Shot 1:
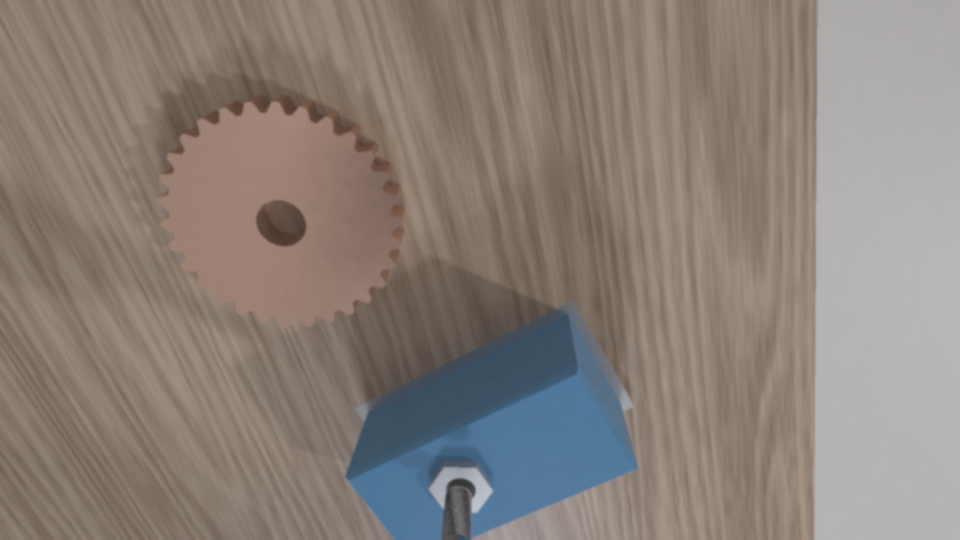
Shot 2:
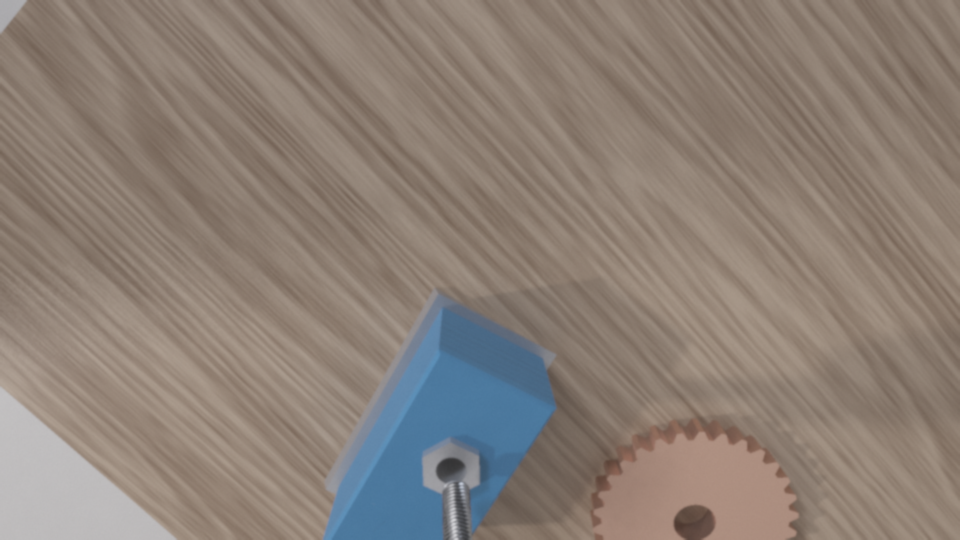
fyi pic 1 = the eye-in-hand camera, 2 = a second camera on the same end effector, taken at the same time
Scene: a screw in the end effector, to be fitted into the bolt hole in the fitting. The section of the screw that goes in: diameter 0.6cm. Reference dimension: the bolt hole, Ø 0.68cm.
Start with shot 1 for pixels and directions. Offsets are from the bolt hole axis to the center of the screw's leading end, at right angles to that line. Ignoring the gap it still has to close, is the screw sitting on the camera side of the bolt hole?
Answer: Yes
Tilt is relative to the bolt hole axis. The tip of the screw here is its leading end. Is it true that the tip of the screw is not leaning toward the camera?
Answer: Yes
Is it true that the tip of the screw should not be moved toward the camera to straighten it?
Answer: No
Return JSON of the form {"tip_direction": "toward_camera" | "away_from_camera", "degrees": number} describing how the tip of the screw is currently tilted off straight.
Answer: {"tip_direction": "away_from_camera", "degrees": 9}
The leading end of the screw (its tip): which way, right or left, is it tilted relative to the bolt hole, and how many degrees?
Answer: Left, 2°
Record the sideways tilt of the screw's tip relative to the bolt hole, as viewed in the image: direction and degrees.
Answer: Left, 2°
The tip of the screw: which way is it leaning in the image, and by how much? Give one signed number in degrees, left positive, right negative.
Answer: 2°
